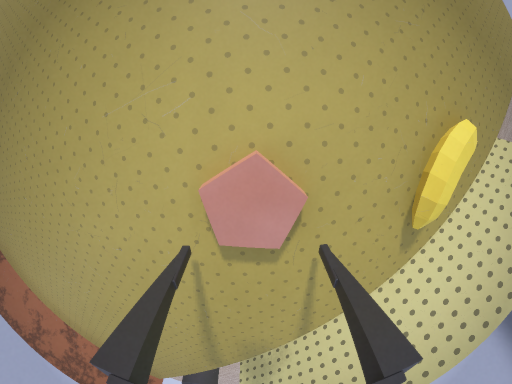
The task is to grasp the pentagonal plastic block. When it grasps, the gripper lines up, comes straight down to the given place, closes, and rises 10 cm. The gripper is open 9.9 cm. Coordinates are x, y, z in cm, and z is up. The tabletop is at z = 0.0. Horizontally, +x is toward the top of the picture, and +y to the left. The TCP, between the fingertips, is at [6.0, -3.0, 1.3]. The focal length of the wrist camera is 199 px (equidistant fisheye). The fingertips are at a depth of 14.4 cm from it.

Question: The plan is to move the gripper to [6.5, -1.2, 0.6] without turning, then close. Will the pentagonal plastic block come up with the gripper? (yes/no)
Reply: no
